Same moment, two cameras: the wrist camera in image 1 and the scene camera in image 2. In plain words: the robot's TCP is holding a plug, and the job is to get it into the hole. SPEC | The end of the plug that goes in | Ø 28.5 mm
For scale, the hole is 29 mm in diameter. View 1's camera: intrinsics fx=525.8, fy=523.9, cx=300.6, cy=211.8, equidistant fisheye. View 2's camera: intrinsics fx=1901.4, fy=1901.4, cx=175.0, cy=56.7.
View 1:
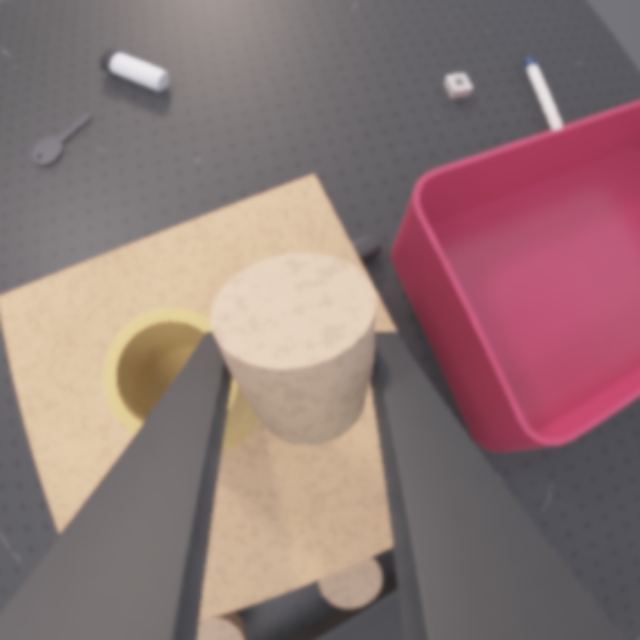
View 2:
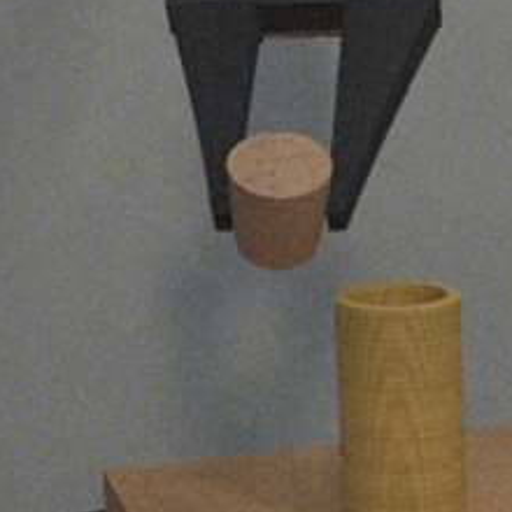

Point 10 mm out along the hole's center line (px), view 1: [159, 367]
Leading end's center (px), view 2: [277, 242]
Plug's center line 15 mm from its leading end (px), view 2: [278, 203]
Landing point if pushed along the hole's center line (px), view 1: [309, 406]
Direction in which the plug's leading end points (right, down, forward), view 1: [0.13, 0.83, 0.55]
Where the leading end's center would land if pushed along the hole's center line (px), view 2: [279, 288]
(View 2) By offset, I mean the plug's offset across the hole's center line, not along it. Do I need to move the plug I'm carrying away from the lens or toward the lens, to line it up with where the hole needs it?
I need to move it toward the lens.
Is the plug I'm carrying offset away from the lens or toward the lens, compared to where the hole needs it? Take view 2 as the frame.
It's offset away from the lens.
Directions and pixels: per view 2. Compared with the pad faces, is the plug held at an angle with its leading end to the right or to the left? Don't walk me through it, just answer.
Left
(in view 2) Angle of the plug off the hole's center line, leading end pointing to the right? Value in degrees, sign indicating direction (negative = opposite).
-3.8
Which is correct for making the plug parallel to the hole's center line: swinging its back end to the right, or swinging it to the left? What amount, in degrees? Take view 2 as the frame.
3.8 degrees left
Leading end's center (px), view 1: [310, 399]
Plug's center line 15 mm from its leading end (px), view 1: [302, 356]
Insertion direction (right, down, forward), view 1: [0.00, 0.46, 0.89]
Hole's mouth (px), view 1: [169, 374]
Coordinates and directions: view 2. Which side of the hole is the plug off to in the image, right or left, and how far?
Left, 34.4 mm
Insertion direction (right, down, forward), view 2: [0.04, 0.99, 0.10]
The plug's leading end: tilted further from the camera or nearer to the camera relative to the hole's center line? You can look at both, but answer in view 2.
Further
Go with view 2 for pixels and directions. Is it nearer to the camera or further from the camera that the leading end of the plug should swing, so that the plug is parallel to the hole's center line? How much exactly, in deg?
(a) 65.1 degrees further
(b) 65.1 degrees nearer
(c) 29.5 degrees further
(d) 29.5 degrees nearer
d
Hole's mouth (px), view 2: [397, 294]
